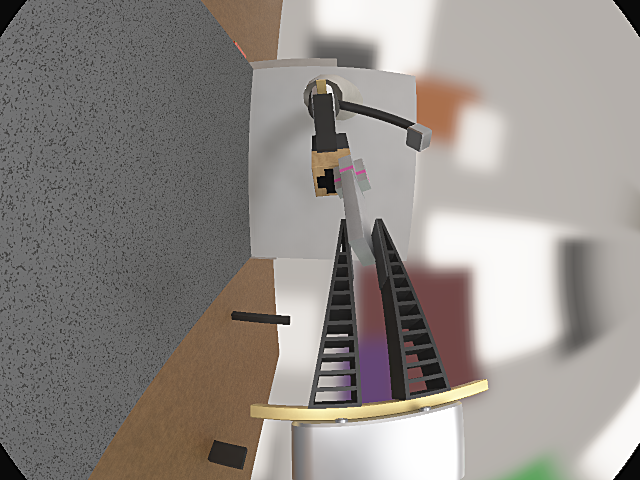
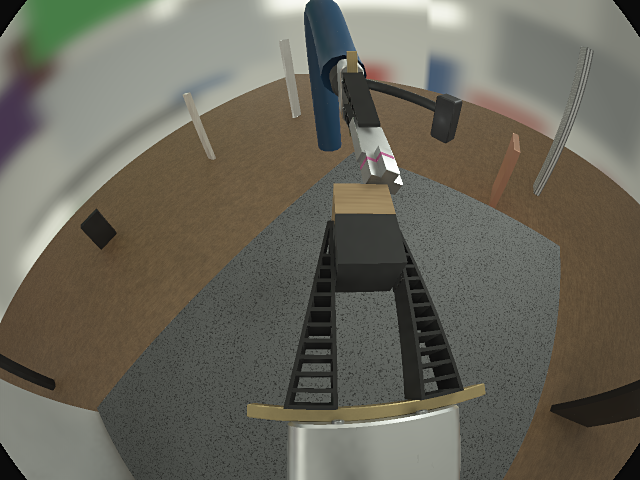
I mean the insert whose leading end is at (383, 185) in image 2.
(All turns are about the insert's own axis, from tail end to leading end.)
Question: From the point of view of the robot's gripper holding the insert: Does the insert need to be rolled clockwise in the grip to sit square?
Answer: yes

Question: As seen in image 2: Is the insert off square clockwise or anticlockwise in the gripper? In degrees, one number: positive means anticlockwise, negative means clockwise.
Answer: -24

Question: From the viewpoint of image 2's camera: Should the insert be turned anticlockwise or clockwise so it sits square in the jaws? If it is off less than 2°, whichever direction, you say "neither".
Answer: anticlockwise

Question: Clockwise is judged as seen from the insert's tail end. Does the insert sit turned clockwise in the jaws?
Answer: no

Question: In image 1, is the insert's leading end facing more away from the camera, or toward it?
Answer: away
